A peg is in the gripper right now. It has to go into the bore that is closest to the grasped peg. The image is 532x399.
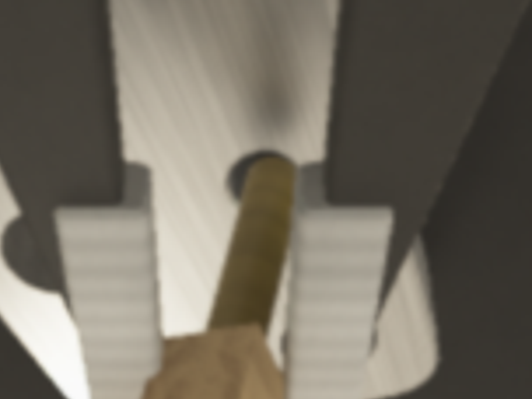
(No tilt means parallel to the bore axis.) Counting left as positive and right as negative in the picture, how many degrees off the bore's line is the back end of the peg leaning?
12°

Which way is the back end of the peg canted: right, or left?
It's canted left.

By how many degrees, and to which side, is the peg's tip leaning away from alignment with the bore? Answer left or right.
12 degrees, right

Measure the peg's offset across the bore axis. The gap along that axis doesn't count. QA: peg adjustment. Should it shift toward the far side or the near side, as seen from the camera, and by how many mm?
Far side, 4.8 mm

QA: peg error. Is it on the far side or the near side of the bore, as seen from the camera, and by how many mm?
Near side, 4.8 mm

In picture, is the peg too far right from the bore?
Yes

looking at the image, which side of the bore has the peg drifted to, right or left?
right
